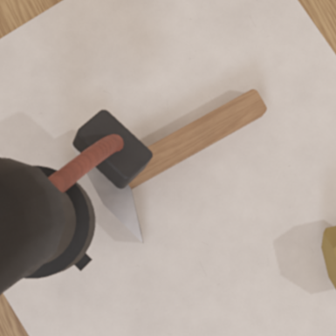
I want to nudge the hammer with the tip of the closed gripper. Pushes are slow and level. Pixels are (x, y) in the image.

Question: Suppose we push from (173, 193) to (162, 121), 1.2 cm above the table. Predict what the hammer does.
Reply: It slides, and turns counterclockwise by about 35° (seen from above).
